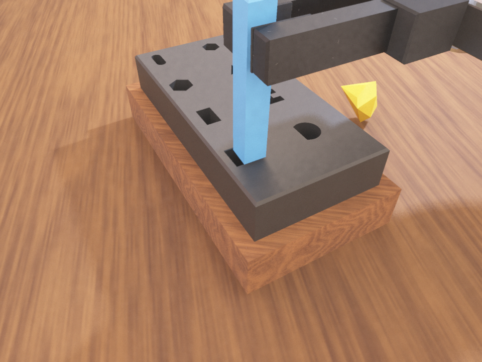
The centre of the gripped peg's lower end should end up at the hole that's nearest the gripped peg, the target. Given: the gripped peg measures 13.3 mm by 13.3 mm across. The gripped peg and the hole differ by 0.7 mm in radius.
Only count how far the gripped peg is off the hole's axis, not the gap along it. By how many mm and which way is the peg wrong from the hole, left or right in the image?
3.9 mm right

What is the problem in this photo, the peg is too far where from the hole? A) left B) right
B

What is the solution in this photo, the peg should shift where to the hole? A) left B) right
A

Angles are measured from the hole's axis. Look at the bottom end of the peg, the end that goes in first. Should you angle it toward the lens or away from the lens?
toward

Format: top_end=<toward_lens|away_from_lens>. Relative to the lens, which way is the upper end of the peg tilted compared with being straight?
top_end=toward_lens

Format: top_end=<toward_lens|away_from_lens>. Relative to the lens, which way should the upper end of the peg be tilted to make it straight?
top_end=away_from_lens
